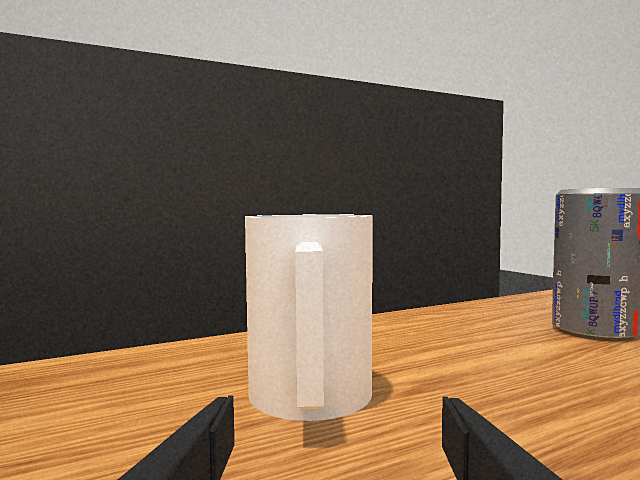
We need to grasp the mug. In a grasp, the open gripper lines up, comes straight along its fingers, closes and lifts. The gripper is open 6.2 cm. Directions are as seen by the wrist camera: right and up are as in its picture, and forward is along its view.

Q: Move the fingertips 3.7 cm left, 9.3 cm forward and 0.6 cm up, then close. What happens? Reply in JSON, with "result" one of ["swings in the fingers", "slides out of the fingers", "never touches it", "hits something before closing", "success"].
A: {"result": "hits something before closing"}
